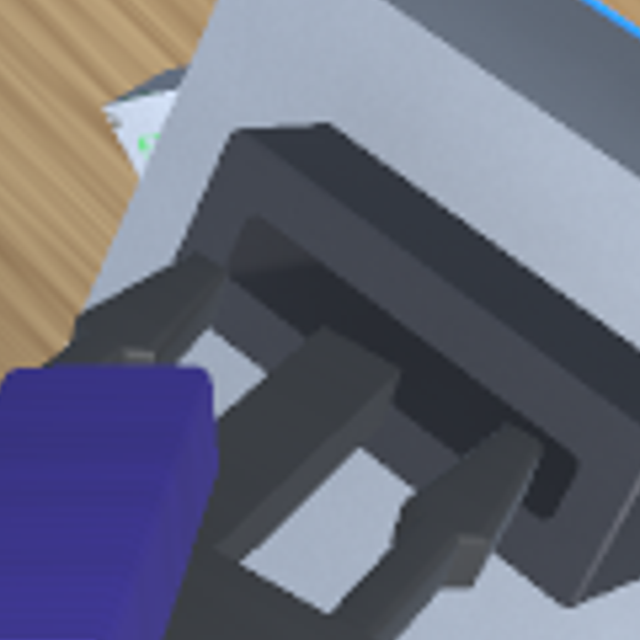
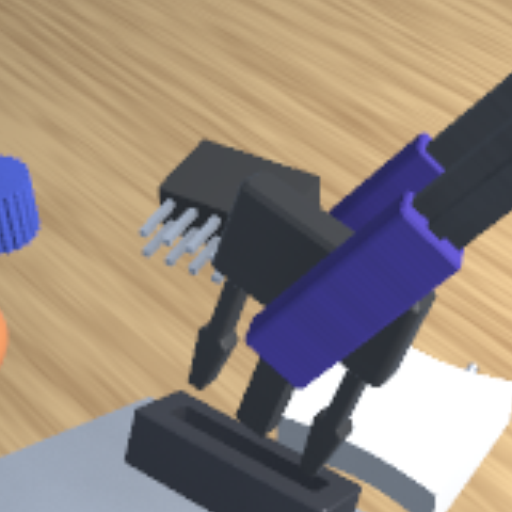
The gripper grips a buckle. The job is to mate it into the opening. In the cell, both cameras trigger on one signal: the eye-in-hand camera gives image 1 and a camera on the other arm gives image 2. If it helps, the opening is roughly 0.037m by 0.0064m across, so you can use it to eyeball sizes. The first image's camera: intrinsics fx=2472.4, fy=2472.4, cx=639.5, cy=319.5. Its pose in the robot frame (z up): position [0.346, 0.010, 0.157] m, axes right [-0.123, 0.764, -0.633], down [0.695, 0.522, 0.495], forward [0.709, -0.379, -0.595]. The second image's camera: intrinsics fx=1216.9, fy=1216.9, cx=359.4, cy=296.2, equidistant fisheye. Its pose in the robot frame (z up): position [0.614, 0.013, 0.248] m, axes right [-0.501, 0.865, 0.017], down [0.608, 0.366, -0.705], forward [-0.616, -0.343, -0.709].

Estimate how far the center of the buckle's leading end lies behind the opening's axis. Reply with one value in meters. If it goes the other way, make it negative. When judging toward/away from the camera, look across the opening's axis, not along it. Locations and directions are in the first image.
-0.0003
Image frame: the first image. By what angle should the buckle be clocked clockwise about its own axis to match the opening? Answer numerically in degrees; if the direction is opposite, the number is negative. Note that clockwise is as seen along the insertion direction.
+1
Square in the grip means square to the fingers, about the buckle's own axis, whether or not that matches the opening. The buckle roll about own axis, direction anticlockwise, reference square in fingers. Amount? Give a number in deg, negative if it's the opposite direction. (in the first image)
-22
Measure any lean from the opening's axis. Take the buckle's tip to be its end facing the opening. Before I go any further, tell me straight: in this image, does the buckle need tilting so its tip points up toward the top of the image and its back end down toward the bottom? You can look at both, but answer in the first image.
No
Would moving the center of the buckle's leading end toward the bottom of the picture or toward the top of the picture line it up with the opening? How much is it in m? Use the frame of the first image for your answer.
0.0001 m up
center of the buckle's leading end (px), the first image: (356, 372)
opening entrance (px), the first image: (395, 363)
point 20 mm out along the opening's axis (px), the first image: (243, 396)
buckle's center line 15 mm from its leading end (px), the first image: (260, 461)
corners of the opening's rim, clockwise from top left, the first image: (251, 208), (583, 460), (548, 526), (221, 272)
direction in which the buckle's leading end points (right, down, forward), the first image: [0.38, -0.42, 0.82]
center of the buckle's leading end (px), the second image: (255, 422)
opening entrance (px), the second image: (247, 447)
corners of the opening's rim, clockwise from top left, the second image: (167, 412), (185, 404), (331, 483), (315, 493)
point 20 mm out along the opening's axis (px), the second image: (271, 360)
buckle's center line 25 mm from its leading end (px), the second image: (294, 335)
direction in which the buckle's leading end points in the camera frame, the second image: [-0.34, 0.72, 0.60]
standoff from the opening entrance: 0.0059 m
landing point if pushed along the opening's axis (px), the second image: (249, 447)
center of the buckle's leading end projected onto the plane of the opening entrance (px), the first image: (398, 363)
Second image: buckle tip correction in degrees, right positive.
6
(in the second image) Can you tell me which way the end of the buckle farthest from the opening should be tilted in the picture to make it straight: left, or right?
Left
